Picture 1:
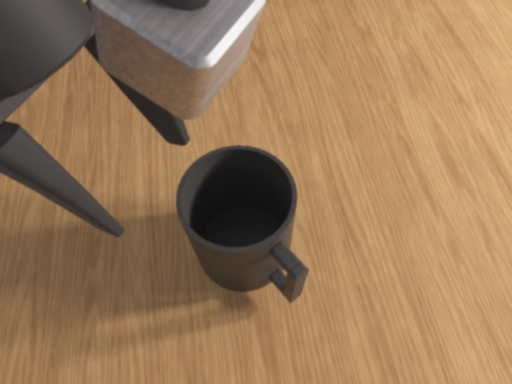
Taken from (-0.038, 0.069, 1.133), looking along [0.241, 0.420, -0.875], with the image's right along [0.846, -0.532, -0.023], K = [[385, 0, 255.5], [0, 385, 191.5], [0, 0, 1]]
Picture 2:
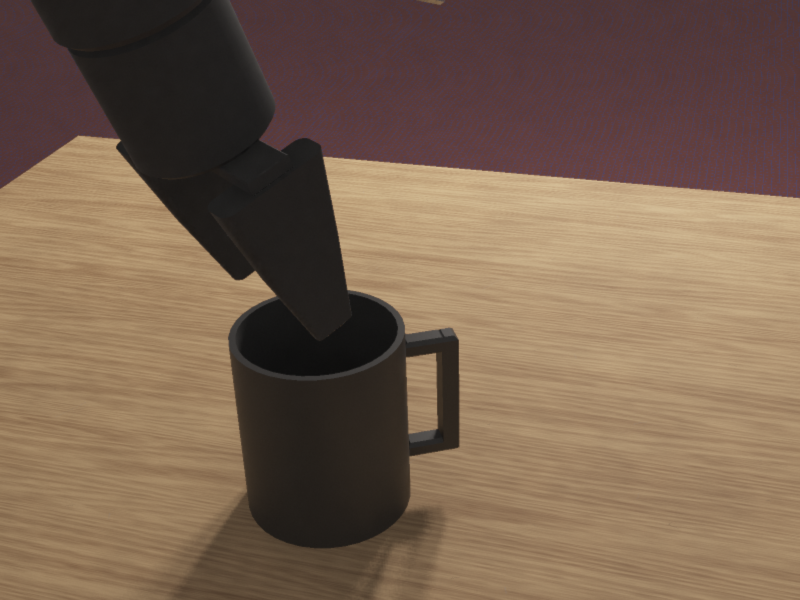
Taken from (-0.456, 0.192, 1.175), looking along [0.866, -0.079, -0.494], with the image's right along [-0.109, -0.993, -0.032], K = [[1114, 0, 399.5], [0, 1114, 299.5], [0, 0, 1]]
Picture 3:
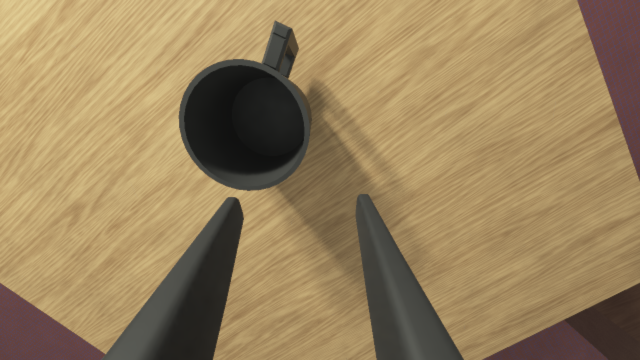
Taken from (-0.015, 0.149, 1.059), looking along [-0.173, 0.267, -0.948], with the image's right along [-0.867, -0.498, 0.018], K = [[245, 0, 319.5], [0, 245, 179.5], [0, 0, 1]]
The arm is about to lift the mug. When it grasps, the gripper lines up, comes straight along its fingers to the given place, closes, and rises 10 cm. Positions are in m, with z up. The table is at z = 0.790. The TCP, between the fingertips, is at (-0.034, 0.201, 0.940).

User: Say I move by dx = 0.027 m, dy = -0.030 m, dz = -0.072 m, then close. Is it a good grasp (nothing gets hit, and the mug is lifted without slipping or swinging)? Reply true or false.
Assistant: true

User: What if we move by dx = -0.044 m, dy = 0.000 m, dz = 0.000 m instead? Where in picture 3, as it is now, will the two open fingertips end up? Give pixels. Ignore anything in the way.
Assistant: (313, 242) and (421, 240)

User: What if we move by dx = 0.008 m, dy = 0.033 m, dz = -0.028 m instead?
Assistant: (222, 224) and (313, 222)

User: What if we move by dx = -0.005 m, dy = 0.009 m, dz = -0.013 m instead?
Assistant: (249, 213) and (351, 210)

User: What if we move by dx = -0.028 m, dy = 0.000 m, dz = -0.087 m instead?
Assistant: (299, 180) and (367, 178)

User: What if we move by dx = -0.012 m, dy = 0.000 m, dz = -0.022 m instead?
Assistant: (270, 201) and (367, 199)

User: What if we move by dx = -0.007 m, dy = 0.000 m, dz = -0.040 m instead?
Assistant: (266, 187) and (355, 185)

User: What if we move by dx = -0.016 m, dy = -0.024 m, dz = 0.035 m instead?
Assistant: (279, 215) and (438, 211)

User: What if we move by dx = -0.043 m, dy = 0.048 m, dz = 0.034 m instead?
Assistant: (262, 357) and (388, 353)
